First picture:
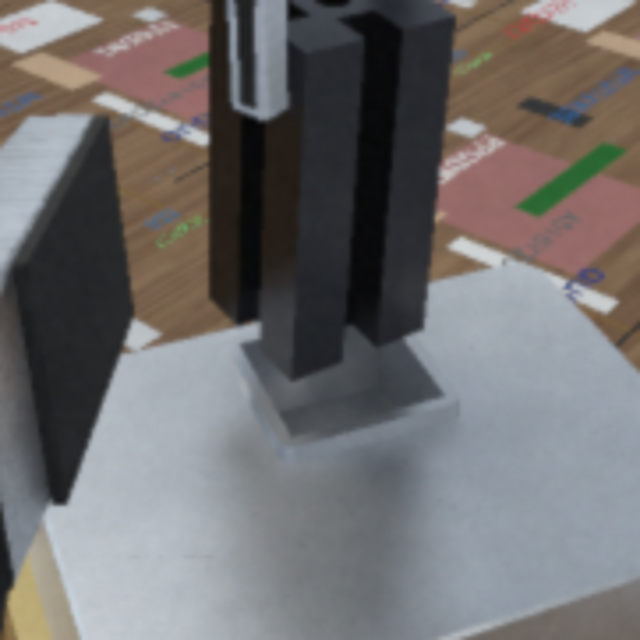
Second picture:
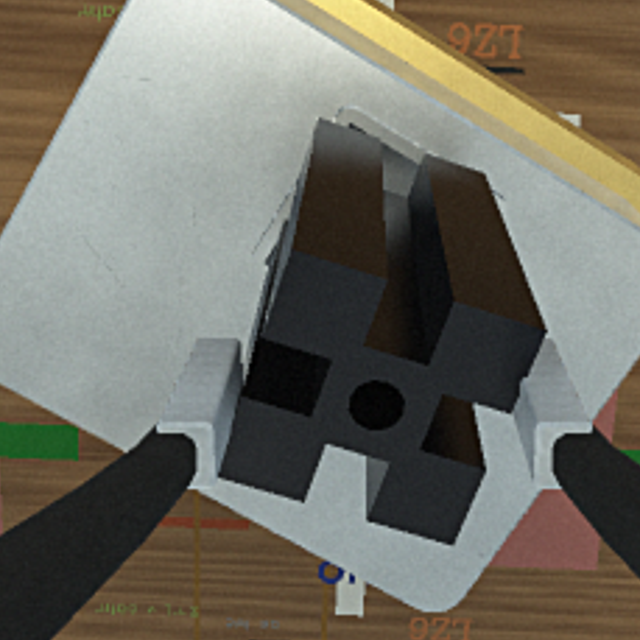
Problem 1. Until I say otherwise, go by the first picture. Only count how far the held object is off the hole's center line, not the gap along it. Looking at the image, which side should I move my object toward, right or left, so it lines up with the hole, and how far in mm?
Right, 4.7 mm

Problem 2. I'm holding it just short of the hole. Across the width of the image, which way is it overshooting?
To the left.

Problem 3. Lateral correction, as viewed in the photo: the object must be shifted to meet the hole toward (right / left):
Right

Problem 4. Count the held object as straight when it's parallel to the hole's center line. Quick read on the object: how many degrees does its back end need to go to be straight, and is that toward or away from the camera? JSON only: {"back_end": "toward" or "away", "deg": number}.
{"back_end": "away", "deg": 2}

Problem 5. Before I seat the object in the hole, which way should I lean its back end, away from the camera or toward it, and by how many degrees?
Away from the camera, by 2 degrees.

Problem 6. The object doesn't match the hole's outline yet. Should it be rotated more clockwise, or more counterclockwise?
It should be rotated more clockwise.

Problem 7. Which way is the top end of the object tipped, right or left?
It's tipped right.

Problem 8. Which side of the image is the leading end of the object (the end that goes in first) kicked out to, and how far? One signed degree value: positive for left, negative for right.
3°

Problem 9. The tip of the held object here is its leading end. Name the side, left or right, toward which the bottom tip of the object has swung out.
left

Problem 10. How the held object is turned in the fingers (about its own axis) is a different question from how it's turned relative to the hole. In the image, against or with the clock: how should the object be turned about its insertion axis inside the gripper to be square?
against the clock

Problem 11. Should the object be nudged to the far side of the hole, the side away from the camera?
No

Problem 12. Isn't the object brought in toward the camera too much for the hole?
No

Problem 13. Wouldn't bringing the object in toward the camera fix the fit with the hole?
Yes
